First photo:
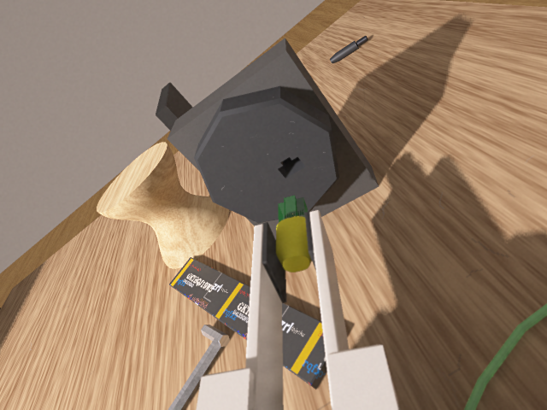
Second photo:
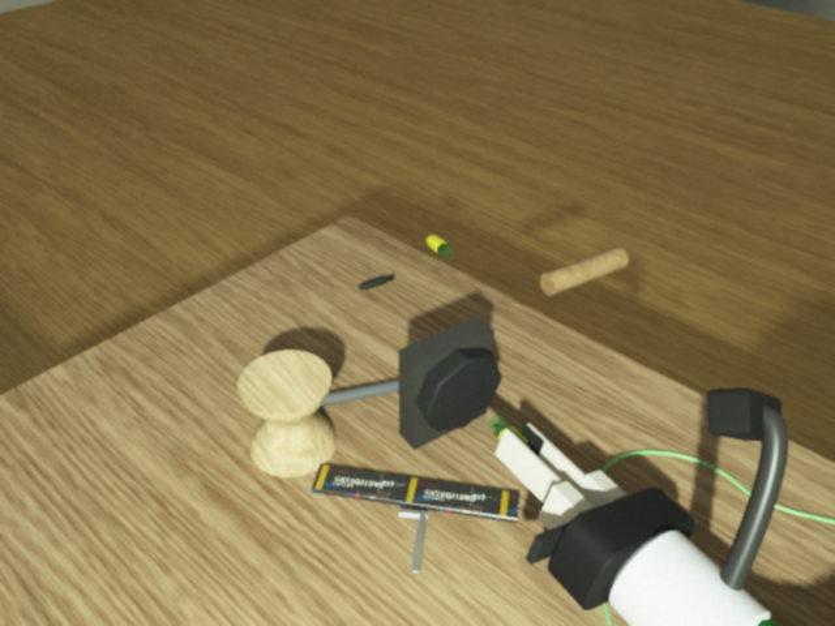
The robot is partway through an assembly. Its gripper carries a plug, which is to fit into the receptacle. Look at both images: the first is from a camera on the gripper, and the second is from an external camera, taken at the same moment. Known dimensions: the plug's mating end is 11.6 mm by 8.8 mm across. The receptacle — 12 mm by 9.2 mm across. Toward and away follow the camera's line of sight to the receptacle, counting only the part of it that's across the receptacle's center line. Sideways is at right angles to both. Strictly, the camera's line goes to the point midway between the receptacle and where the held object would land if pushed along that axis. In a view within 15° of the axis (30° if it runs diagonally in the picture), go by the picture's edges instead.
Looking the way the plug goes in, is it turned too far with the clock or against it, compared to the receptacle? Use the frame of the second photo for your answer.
With it
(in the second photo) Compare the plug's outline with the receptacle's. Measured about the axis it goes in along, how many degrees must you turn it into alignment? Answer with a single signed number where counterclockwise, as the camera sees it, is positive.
+18 degrees
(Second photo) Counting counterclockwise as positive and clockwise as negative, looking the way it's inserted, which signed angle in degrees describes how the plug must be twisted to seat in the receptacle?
18°
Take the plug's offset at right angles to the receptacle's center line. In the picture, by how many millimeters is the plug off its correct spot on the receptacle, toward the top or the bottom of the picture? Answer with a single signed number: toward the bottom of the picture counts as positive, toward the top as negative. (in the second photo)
+3.9 mm
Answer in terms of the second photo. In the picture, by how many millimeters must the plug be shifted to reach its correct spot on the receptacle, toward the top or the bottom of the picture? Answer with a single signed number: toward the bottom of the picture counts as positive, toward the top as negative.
-3.9 mm
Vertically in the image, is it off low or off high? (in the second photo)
Low
